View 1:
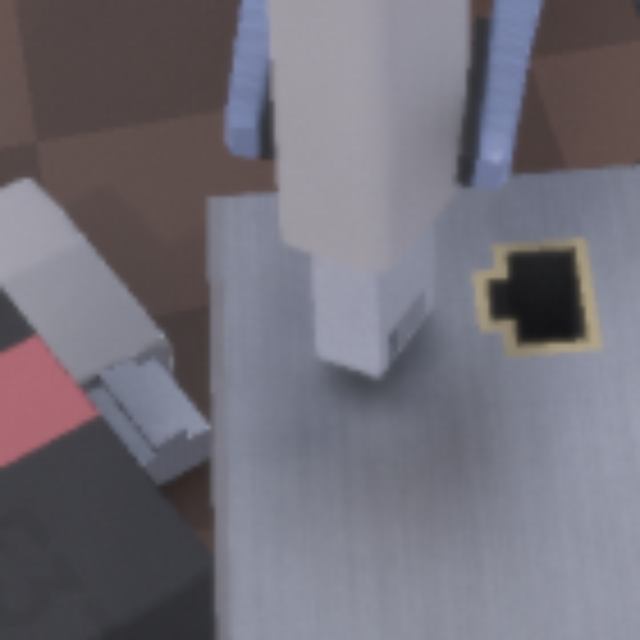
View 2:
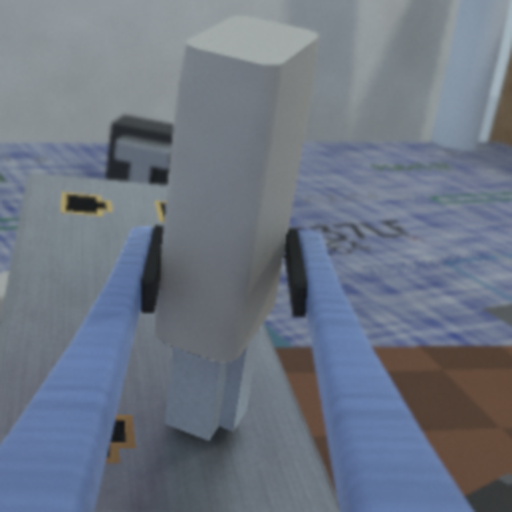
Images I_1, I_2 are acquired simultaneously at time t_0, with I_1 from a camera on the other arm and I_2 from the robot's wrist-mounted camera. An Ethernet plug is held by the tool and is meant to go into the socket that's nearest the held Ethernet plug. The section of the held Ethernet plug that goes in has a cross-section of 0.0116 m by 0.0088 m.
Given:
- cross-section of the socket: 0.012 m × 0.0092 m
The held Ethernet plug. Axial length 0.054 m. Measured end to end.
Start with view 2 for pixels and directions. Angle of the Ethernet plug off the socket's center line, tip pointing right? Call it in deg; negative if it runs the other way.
2

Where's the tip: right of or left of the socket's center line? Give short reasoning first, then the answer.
Tip at x=203, y=408, socket at x=82, y=429
Gap along the axis ≈ 1.5 mm
Pushed straight in, it lands at x=202, y=417
Its miss has a component of 117.2 px right
Scale that way ≈ 7.33 px/mm
Offset = 117.2 / 7.33 = 16.0 mm
So: right

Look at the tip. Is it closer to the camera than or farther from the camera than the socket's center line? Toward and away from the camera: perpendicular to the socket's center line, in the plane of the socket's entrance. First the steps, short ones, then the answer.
View 2: tip at x=203, y=408, socket at x=82, y=429
View 1: tip at x=376, y=332, socket at x=546, y=296
Let g be the gap along the axis, d the offset away from view 2's camera, and s the offset to the right in view 2
s ≈ 16.0 mm
In view 2 it looks 4.1 mm out along the axis: 0.83 g + 0.55 d - 0.04 s = 4.1
In view 1 it looks -3.5 mm out along the axis: 0.65 g - 0.76 d + 0.03 s = -3.5
Solving: g = 1.4 mm, d = 6.5 mm
So: farther

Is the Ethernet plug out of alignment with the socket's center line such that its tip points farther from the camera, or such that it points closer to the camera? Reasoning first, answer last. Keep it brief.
If it were straight, the Ethernet plug would be seen about 59° from end-on
It's seen about 50° from end-on
Its top leans 59 - 50 = 9° closer to the camera, so its tip points farther from the camera
So: farther

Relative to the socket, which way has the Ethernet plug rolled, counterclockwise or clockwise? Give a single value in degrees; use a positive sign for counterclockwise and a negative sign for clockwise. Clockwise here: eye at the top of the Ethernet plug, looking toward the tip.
-31

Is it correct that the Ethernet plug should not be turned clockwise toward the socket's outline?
Yes

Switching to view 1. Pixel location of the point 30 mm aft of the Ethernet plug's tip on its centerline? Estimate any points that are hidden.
x=372, y=73

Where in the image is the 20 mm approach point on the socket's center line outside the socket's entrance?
x=546, y=153

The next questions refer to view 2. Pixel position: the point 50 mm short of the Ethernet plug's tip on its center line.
x=251, y=68

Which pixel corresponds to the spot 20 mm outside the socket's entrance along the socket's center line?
x=98, y=292

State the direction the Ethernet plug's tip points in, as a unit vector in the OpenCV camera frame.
[-0.12, 0.88, 0.46]

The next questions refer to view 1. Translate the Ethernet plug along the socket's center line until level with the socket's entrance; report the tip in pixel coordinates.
x=377, y=342
